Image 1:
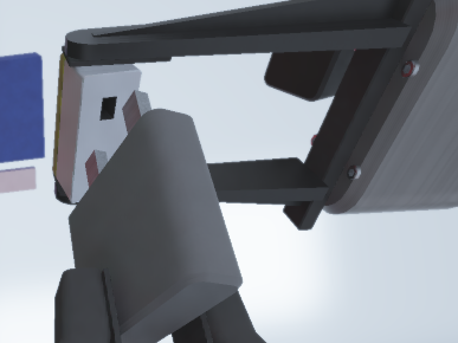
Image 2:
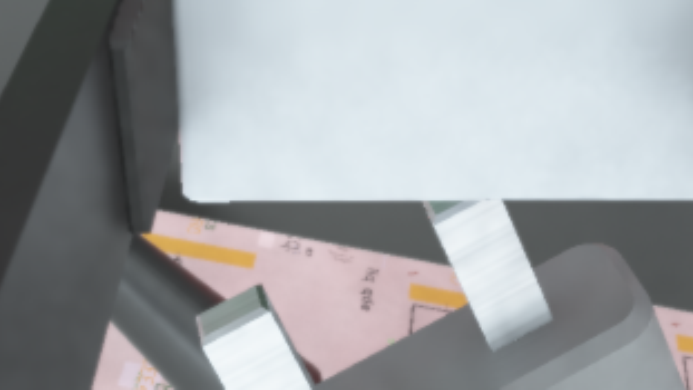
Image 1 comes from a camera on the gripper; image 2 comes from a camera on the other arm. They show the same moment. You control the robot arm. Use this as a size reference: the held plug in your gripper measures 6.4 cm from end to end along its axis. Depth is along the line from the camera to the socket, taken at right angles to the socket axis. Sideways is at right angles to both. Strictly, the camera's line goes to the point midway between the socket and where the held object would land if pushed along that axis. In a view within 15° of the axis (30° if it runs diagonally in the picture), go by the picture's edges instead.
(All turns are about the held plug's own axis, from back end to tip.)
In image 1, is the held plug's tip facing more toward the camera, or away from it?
away
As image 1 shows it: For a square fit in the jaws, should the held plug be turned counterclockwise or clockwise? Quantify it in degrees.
counterclockwise, 16°
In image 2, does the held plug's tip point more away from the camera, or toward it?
toward
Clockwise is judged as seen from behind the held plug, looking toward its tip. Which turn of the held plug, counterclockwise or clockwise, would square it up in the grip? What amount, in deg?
counterclockwise, 16°
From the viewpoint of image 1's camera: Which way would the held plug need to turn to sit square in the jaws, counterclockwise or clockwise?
counterclockwise
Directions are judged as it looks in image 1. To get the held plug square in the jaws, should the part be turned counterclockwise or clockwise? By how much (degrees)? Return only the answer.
counterclockwise, 16°
